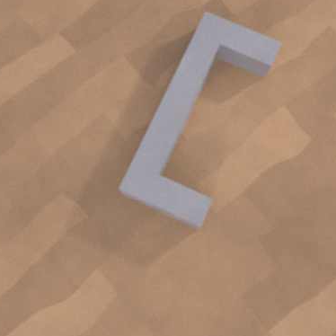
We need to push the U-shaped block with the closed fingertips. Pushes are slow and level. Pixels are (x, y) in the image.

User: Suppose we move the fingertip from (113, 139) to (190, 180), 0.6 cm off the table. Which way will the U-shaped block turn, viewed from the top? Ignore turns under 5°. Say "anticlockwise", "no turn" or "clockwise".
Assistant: anticlockwise
